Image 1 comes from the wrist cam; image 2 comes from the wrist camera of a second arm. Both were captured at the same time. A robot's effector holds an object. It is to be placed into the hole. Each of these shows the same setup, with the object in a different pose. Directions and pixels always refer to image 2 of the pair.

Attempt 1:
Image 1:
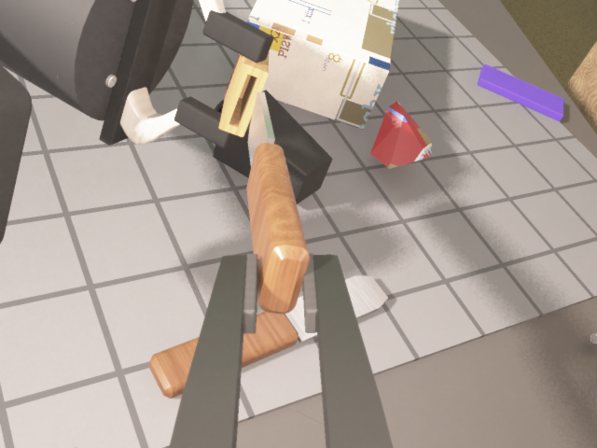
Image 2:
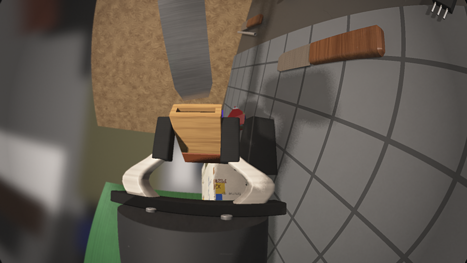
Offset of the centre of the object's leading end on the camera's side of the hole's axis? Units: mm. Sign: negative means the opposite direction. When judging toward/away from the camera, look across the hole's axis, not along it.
-4.5
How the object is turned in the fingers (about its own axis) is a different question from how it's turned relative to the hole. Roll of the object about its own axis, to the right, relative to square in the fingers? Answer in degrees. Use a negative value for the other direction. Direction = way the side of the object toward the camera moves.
-13
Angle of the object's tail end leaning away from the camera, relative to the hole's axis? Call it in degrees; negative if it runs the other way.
5
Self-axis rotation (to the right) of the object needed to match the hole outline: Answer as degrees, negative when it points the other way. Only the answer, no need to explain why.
-9
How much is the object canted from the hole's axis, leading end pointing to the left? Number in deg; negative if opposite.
-3
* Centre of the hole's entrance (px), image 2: (195, 109)
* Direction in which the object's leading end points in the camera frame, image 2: [0.03, 0.72, 0.69]

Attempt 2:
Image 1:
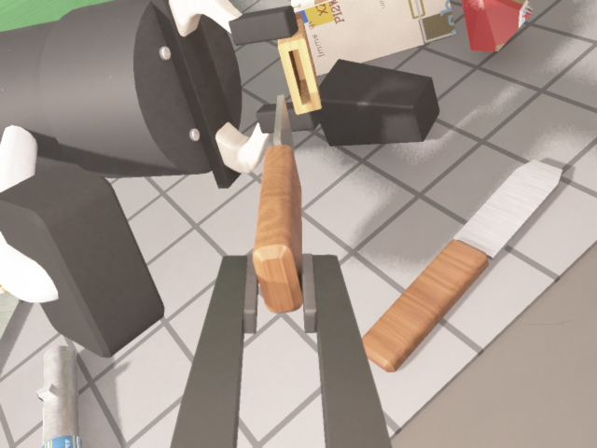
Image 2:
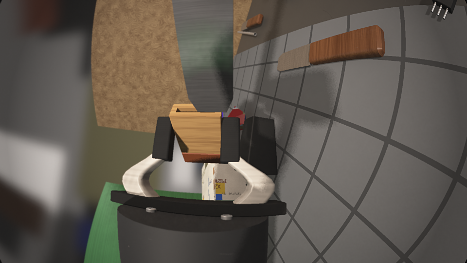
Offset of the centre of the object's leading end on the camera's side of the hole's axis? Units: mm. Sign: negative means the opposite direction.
9.6
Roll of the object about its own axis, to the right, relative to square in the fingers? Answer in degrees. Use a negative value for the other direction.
12
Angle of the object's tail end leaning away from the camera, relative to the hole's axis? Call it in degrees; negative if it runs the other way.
0
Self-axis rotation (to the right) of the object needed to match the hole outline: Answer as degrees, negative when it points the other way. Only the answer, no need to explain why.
3
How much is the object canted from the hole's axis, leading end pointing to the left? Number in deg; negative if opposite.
-2
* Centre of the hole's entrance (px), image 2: (195, 109)
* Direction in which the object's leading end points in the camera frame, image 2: [0.00, 0.66, 0.75]

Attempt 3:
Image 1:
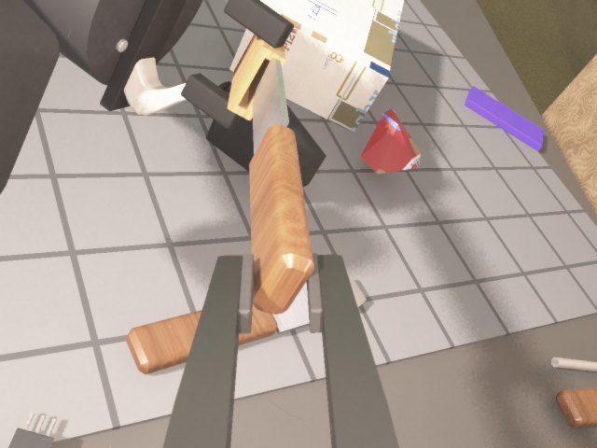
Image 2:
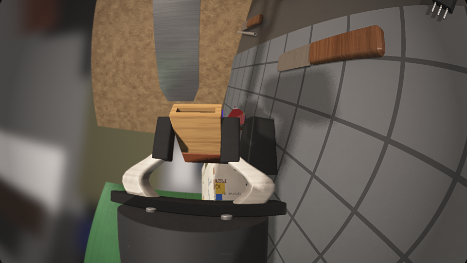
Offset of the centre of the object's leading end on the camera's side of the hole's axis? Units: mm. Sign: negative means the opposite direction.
-2.4
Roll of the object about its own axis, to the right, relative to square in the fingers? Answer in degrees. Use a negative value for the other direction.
-26
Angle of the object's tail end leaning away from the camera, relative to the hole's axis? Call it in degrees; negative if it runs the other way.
4
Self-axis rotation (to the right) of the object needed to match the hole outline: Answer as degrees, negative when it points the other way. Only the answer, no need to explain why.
-5
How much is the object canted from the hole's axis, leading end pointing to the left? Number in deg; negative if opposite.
5
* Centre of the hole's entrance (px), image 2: (195, 109)
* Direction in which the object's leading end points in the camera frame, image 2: [-0.09, 0.74, 0.67]

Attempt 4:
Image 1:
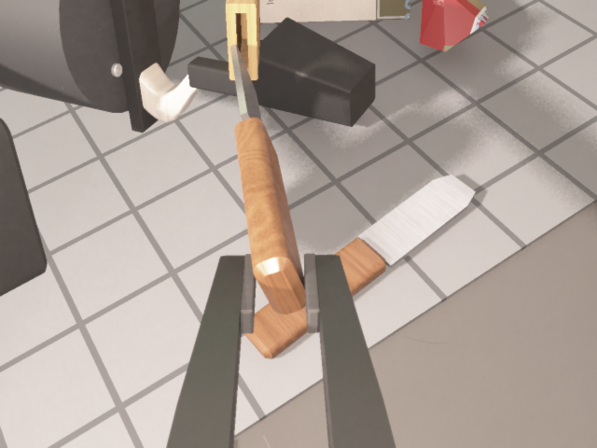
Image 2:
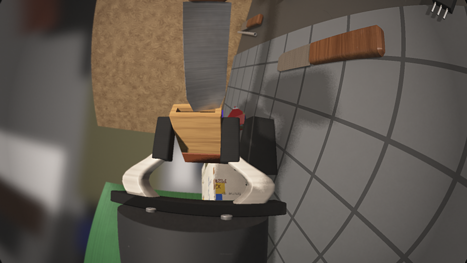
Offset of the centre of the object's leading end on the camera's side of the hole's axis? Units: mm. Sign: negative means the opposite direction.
1.7
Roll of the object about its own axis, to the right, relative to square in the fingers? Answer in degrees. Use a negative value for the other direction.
19
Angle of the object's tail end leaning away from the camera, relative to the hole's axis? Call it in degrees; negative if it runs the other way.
6
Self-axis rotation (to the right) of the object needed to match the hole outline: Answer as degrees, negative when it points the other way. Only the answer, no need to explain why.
-19
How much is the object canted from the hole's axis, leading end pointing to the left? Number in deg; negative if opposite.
4
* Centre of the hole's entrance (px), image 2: (195, 109)
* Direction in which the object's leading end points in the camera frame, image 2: [-0.07, 0.76, 0.65]

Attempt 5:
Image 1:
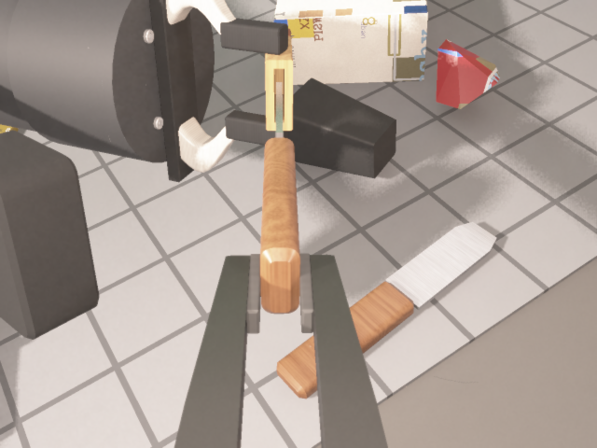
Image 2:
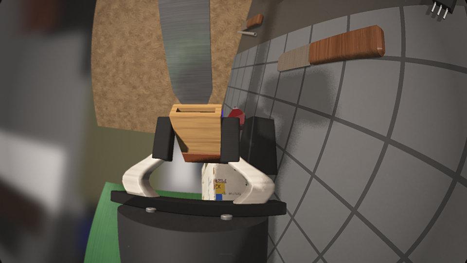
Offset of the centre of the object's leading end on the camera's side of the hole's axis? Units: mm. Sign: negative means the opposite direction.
0.0
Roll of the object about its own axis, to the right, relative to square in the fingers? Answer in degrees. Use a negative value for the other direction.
0
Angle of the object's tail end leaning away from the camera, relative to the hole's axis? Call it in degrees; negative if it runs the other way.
0
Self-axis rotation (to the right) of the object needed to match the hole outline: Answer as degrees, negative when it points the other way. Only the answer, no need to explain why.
0
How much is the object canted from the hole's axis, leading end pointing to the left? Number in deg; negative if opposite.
0
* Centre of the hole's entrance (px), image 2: (195, 109)
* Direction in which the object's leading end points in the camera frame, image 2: [-0.03, 0.67, 0.74]
